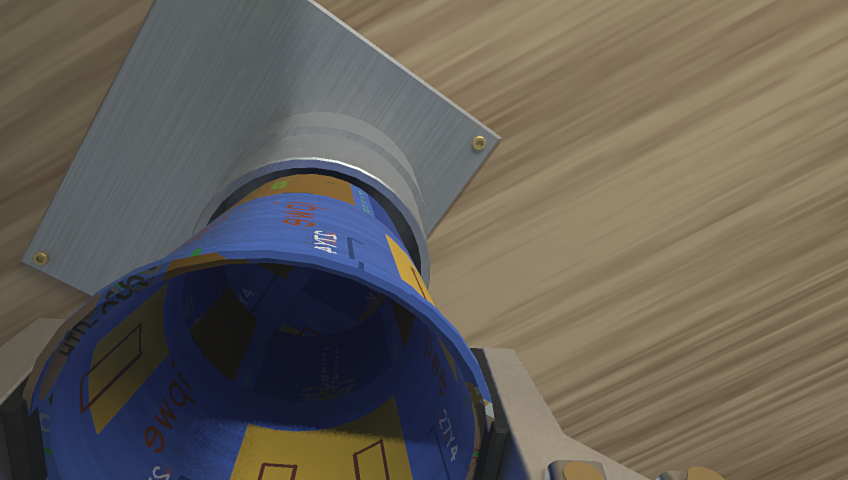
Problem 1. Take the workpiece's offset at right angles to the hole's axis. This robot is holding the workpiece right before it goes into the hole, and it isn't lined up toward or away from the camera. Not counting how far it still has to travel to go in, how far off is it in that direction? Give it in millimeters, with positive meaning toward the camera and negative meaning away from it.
+4.6 mm
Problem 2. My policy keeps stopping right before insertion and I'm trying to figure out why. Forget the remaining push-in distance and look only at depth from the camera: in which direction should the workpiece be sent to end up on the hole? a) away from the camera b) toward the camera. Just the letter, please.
a
